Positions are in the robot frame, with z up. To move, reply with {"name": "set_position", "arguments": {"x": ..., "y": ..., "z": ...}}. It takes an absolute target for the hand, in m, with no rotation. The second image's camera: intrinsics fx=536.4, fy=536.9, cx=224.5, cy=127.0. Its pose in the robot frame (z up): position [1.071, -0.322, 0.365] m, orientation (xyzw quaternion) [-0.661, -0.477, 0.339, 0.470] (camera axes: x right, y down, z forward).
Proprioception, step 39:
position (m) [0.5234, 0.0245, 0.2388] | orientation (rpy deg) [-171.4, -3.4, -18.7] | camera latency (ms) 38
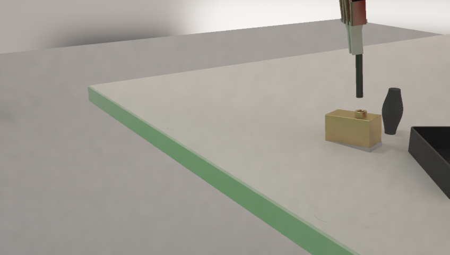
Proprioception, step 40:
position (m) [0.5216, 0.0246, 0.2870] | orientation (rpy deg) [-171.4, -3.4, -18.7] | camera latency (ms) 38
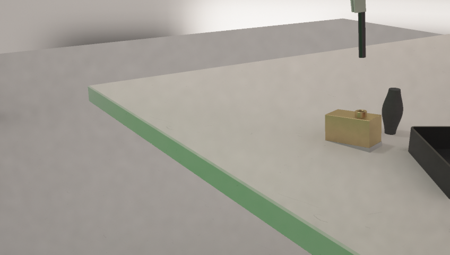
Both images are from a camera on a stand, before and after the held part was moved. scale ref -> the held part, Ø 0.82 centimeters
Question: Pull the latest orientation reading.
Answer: [-171.4, -3.4, -18.7]

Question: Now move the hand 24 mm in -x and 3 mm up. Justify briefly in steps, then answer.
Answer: Now at [0.5216, 0.0246, 0.2870]
Move by [-0.0240, 0.0000, 0.0030]
x: 0.5216 - 0.0240 = 0.4976
y: 0.0246 + 0.0000 = 0.0246
z: 0.2870 + 0.0030 = 0.2900
Answer: {"name": "set_position", "arguments": {"x": 0.4976, "y": 0.0246, "z": 0.2900}}
